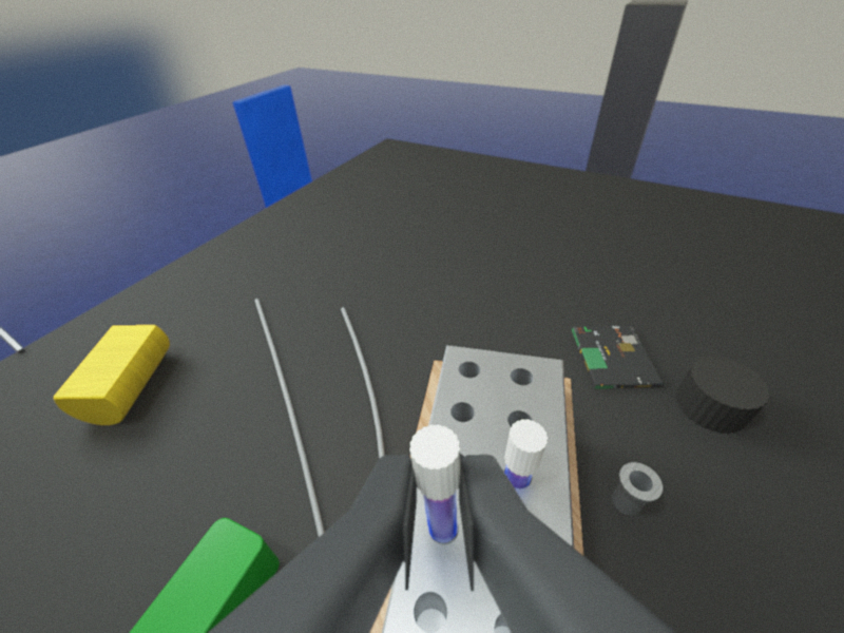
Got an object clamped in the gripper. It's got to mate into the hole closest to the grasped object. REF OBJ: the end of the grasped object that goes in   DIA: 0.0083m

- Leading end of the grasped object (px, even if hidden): (443, 528)
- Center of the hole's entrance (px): (443, 528)
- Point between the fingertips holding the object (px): (437, 477)
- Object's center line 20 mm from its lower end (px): (439, 494)
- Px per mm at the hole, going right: 3.4
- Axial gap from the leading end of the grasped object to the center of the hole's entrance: 7.0 mm
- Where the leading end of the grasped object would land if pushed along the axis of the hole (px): (442, 537)
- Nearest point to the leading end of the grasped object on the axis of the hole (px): (443, 518)
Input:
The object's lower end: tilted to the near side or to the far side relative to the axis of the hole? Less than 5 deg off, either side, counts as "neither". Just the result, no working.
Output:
neither
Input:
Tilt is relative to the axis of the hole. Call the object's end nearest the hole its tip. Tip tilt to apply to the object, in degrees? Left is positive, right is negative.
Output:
+2°
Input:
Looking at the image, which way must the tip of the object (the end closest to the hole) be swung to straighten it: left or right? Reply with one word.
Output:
left
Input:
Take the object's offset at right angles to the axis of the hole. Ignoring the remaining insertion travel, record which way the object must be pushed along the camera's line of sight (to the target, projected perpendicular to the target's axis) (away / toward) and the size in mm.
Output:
Away, 2.6 mm
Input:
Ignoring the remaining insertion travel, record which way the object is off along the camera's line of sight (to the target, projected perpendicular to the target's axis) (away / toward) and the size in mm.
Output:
Toward, 2.6 mm
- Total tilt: 3 deg
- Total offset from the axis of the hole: 2.6 mm
